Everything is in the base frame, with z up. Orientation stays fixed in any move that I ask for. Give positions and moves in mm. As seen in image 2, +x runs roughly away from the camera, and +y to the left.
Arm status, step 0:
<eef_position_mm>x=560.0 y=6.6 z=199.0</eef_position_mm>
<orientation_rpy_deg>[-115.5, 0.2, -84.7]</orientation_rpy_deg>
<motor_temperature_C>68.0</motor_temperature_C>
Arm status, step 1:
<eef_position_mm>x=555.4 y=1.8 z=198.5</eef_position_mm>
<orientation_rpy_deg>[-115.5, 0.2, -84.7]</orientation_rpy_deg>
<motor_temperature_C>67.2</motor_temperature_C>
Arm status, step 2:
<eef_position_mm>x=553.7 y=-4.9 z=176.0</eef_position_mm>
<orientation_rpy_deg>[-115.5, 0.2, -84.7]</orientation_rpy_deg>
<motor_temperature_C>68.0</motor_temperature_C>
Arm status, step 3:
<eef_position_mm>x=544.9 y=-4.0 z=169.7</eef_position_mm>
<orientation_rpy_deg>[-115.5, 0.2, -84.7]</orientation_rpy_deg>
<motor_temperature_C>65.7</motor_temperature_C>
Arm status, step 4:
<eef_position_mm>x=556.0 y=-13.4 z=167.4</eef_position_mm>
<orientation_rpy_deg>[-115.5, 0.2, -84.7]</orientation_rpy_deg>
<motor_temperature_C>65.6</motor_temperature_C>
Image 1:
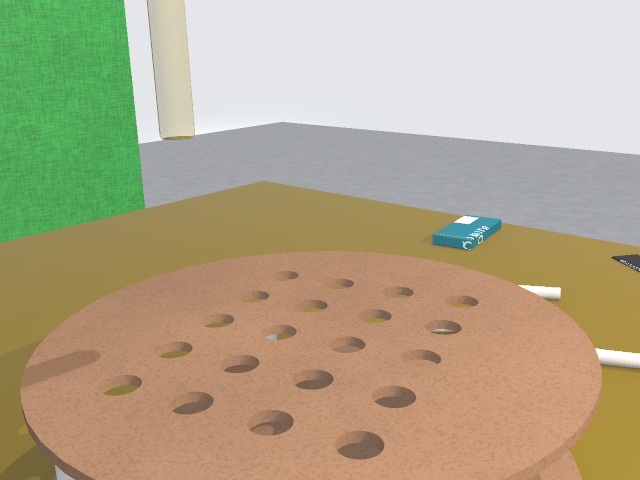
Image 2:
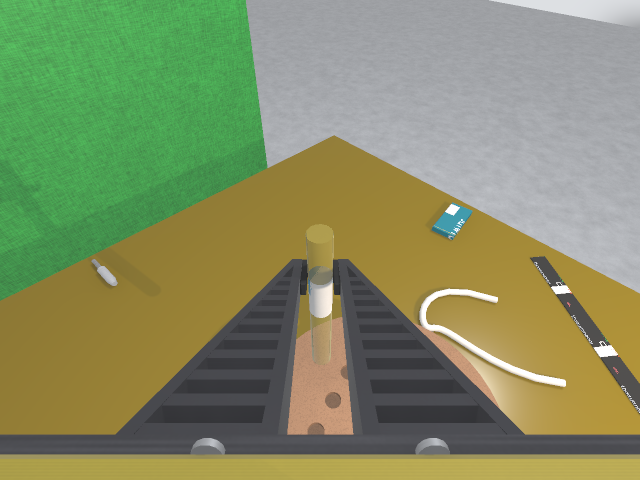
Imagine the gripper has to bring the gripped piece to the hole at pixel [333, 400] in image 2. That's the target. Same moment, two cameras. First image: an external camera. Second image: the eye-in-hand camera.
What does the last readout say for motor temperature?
65.6 C
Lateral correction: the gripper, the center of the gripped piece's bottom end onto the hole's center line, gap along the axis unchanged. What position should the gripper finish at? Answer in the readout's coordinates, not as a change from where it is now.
x=554.5 y=-21.0 z=167.4
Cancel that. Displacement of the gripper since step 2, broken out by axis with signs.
x=2.3 y=-8.5 z=-8.6
